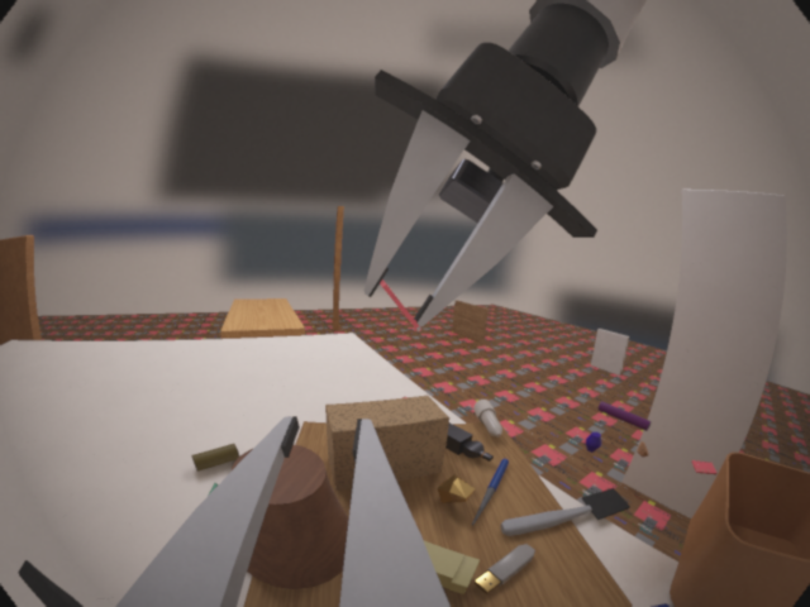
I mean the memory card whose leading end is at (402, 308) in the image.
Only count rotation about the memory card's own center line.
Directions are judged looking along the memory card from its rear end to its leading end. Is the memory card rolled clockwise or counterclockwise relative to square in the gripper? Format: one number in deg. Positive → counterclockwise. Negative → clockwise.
+20

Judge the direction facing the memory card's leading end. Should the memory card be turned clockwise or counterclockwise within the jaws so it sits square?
counterclockwise
